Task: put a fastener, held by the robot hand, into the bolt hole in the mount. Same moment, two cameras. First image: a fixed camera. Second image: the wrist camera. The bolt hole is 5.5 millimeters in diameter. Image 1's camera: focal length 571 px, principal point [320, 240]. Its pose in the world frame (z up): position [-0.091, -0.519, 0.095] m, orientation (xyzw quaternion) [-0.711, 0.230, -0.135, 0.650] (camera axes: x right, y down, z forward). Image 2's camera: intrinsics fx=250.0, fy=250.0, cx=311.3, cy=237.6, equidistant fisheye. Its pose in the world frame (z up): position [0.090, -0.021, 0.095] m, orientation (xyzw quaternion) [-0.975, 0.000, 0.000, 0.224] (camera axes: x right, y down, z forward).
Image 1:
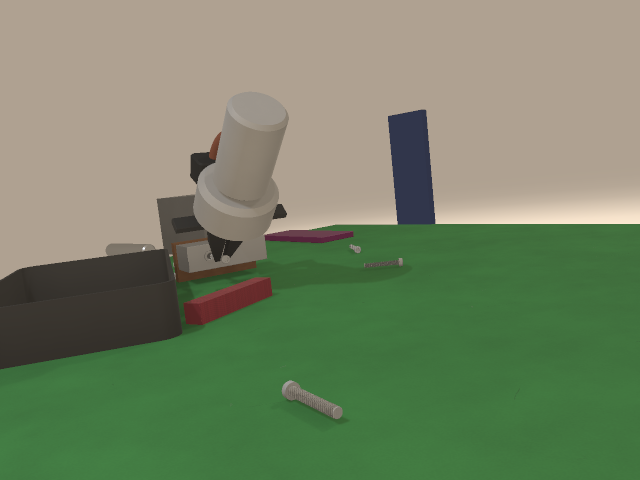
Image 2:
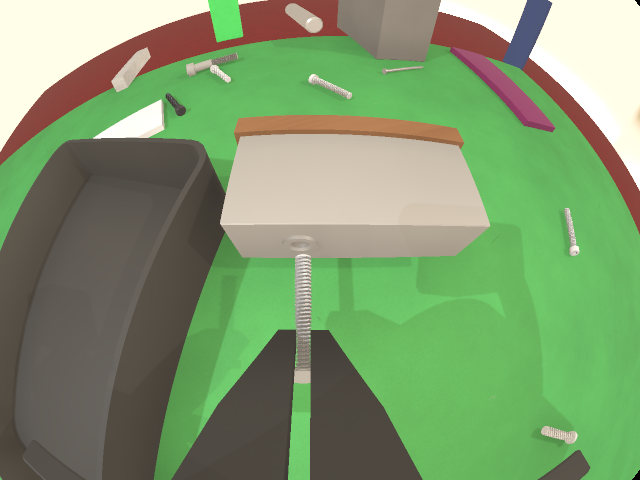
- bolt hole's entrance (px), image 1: [210, 256]
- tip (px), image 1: [212, 256]
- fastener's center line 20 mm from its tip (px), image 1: [219, 258]
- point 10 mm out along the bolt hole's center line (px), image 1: [213, 257]
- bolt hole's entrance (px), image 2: [300, 246]
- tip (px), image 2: [303, 256]
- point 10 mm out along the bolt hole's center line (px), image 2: [299, 278]
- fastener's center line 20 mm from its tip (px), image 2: [303, 324]
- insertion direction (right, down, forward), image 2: [0.00, -0.90, 0.44]
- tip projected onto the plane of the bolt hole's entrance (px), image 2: [303, 246]
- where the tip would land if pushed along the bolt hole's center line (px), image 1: [211, 255]
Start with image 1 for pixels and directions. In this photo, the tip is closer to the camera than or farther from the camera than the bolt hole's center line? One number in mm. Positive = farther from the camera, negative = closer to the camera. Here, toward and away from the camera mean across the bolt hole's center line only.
0.8
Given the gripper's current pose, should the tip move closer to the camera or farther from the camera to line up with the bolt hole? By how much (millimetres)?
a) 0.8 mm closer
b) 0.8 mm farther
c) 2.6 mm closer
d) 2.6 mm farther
a
